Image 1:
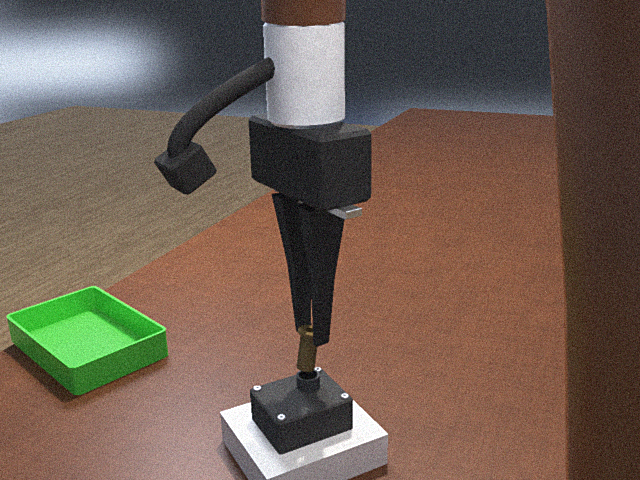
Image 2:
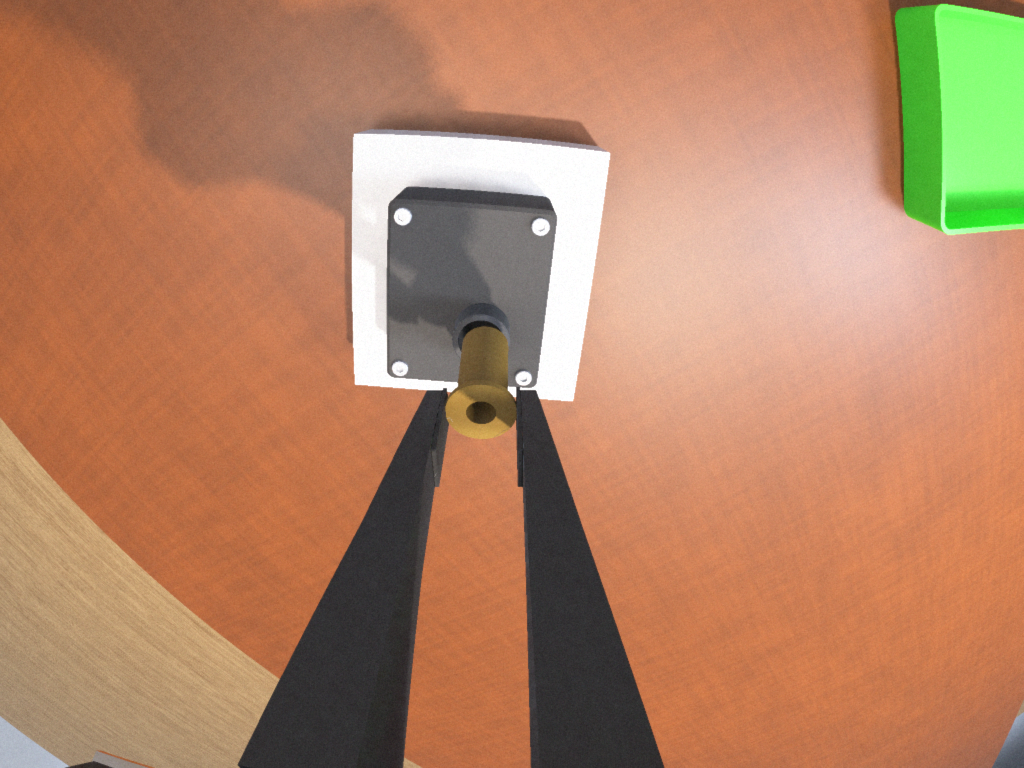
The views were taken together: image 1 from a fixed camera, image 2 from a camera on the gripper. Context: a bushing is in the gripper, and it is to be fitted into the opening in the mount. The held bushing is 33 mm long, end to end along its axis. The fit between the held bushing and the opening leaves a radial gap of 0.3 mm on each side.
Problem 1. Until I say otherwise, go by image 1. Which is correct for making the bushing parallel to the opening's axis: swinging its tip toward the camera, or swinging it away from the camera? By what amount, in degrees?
Away, 5°
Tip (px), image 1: [305, 367]
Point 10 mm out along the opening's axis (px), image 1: [307, 363]
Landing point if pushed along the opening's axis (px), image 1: [305, 373]
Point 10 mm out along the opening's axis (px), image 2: [479, 354]
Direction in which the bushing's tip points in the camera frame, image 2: [0.00, -0.62, 0.78]
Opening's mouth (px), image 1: [308, 374]
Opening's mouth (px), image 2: [480, 341]
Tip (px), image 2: [485, 345]
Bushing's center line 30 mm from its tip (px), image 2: [481, 405]
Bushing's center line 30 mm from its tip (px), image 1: [309, 333]
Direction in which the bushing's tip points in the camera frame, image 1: [-0.12, 0.96, 0.27]
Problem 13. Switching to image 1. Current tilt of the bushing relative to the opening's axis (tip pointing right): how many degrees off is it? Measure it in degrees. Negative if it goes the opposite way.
-8
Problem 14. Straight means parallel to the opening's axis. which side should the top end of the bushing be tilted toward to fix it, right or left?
left
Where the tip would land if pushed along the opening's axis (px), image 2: [485, 338]
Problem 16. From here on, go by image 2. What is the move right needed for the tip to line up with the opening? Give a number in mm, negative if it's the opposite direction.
-1.6
